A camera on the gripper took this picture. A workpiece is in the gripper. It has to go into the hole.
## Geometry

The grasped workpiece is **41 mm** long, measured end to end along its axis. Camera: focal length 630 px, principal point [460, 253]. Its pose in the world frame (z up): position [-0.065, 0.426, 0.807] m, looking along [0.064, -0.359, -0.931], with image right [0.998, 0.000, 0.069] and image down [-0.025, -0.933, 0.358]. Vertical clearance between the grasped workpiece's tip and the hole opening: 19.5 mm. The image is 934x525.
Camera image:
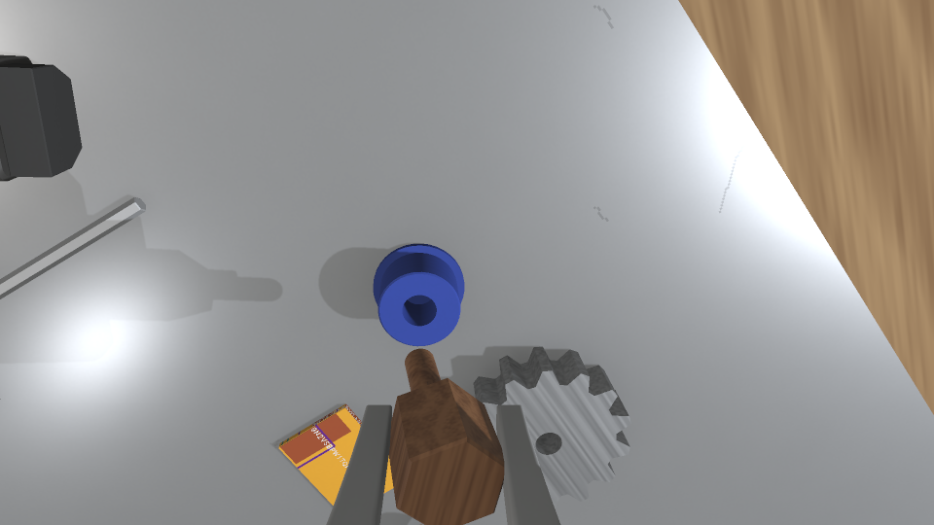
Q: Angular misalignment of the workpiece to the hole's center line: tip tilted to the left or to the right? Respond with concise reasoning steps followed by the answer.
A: Tip at [419, 359]
30 mm back along its center line: [441, 444]
If it were straight, that would be at [420, 446]
The difference has a component of 21.5 px to the right
At about 5.63 px/mm, that's 21.5 / 5.63 = 3.8 mm
Its back end leans asin(3.8 / 30) = 7° that way, so its tip points to the left
So: left
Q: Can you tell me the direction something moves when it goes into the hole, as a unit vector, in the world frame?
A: [0.00, 0.00, -1.00]
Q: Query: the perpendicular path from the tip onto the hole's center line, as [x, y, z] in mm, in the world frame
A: [0.3, 2.5, 0.0]
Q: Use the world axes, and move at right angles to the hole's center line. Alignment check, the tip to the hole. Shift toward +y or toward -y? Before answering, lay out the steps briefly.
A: Move to the right ≈ 0.3 mm, along [1.00, -0.01, 0.00]
Move away from the viewer ≈ -2.5 mm, along [-0.01, -1.00, 0.00]
y: 0.3 × -0.01 + -2.5 × -1.0 = 2.5 mm
So: +y
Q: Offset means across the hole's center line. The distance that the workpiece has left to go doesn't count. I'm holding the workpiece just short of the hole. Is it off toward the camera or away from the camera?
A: It's off away from the camera.
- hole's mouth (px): [419, 310]
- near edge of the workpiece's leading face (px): [418, 350]
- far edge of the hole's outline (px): [419, 326]
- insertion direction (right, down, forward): [-0.07, -0.36, 0.93]
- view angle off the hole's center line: 26 deg
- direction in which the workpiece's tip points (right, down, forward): [-0.20, -0.35, 0.92]
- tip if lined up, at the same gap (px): [420, 349]
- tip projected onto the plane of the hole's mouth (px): [418, 319]
